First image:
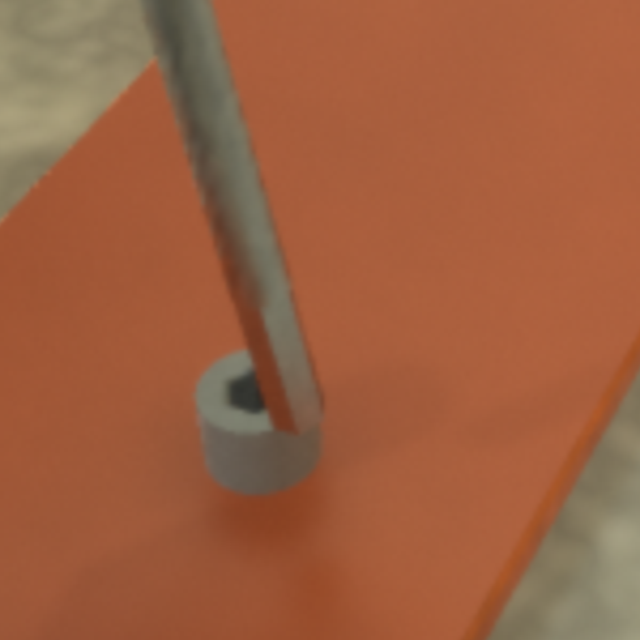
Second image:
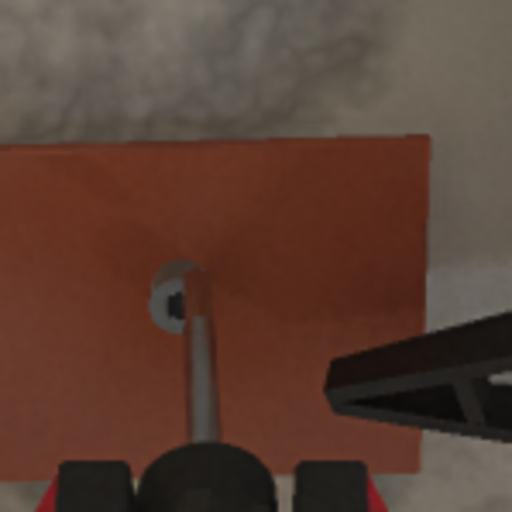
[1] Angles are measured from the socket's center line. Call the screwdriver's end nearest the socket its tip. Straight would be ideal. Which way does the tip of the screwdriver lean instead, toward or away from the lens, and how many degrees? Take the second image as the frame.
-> Toward the lens, 6°
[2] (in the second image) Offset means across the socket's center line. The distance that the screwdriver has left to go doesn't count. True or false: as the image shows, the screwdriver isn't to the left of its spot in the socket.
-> True
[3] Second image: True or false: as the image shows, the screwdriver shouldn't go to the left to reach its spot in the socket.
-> False
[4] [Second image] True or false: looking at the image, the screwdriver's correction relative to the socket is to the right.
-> False
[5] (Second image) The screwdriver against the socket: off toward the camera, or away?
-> toward the camera
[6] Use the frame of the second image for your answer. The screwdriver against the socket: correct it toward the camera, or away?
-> away
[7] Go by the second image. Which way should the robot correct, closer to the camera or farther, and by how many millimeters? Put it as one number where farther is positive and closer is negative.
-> +4.5 mm
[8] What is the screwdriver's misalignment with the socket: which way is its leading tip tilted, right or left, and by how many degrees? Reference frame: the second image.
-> Left, 4 degrees
